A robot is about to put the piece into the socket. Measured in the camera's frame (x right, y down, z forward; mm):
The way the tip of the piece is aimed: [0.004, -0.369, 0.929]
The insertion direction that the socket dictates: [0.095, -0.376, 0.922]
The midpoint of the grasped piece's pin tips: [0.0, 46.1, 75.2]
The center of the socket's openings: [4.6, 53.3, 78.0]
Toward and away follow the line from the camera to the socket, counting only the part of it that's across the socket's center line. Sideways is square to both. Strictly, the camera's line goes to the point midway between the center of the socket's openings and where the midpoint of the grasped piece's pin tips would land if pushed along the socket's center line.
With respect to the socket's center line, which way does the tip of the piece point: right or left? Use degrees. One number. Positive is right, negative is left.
-5

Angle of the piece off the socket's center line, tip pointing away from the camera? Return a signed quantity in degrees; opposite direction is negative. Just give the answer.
1

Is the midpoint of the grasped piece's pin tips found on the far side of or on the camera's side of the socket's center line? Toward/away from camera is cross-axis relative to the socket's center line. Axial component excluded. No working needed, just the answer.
camera's side

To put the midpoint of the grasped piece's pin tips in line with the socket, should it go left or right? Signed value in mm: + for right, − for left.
4.8
